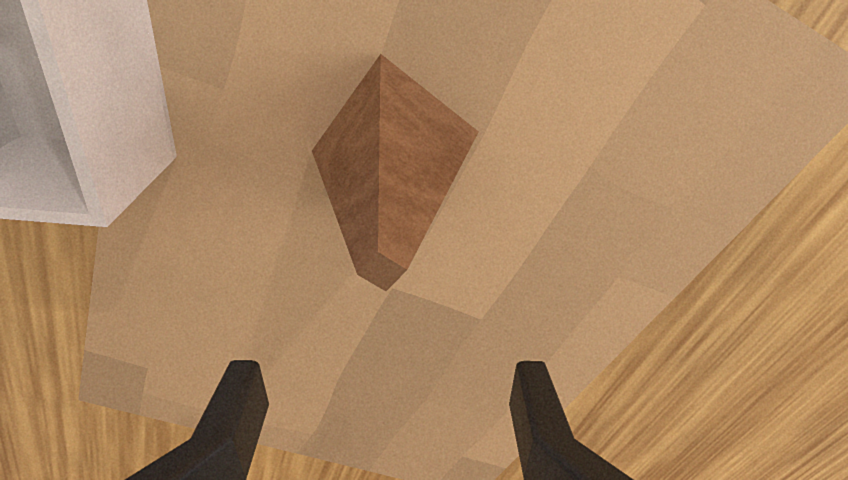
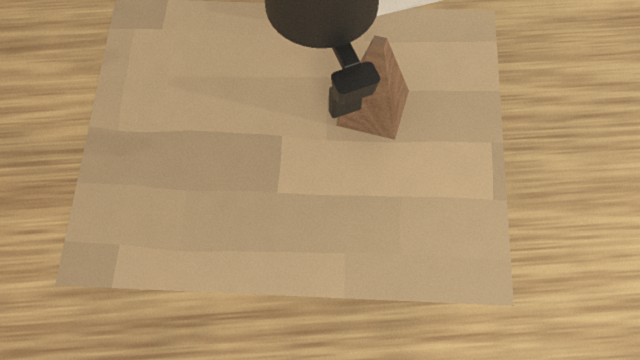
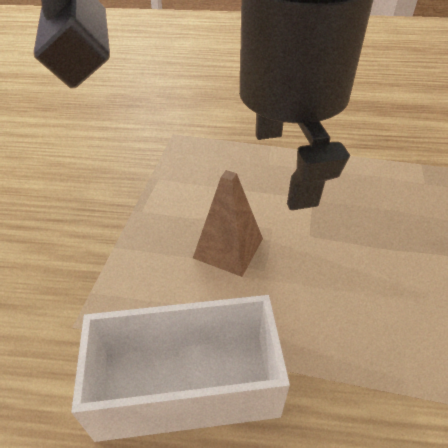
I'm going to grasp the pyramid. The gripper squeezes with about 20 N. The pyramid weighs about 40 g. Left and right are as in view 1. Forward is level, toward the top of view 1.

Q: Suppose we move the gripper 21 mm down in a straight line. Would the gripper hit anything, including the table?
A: No
